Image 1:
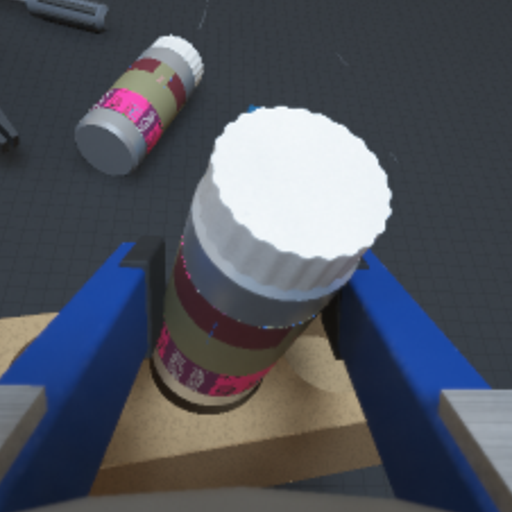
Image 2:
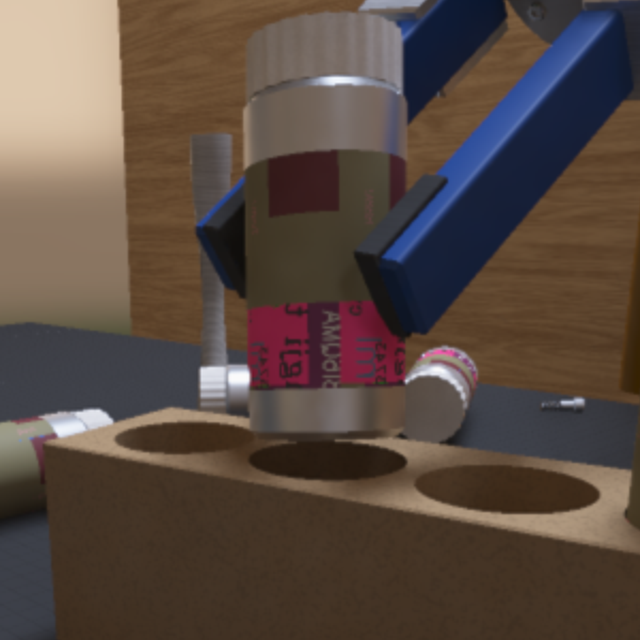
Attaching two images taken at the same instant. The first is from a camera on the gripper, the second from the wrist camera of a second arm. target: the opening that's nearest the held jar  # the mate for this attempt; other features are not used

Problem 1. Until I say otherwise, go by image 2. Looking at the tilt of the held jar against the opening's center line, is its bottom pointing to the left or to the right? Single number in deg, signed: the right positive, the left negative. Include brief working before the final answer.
Bottom at [326, 437]
50 mm back along its center line: [324, 211]
If it were straight, that would be at [331, 207]
The difference has a component of 6.7 px to the left
At about 4.64 px/mm, that's 6.7 / 4.64 = 1.4 mm
Its upper end leans asin(1.4 / 50) = 2° that way, so its bottom points to the right
=> 2

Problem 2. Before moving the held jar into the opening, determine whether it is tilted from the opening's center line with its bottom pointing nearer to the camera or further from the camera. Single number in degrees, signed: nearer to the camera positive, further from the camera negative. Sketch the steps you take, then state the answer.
If it were straight, the held jar would be seen about 77° from end-on
It's seen about 87° from end-on
Its upper end leans 87 - 77 = 10° further from the camera, so its bottom points nearer to the camera
=> 10

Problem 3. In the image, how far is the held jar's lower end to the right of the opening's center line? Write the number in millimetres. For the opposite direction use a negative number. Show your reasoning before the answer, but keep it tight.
Bottom at [326, 437], opening at [327, 459]
Gap along the axis ≈ 5.3 mm
Pushed straight in, it lands at [326, 459]
Its miss has a component of 0.9 px to the left
Scale that way ≈ 4.38 px/mm
Offset = 0.9 / 4.38 = 0.2 mm
=> -0.2
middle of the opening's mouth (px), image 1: [208, 358]
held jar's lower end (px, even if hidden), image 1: [209, 349]
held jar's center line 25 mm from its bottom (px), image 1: [227, 316]
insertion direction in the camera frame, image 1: [-0.11, 0.60, 0.79]
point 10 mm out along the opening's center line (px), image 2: [327, 416]
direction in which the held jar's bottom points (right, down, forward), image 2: [0.03, 0.99, 0.13]
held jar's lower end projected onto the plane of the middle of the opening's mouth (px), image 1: [208, 357]
